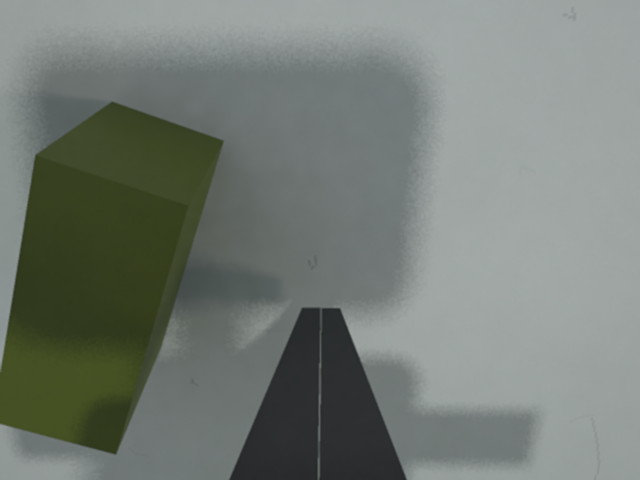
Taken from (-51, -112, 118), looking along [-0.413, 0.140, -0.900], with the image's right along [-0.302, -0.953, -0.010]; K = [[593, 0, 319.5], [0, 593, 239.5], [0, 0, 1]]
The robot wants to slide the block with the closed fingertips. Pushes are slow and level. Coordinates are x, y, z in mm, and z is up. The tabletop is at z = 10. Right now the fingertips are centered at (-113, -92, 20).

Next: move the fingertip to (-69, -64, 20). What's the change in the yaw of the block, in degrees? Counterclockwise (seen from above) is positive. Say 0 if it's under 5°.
50

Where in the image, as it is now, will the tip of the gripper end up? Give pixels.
(91, 156)

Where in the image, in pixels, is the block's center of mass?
(114, 273)

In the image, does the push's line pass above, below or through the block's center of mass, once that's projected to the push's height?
Above it
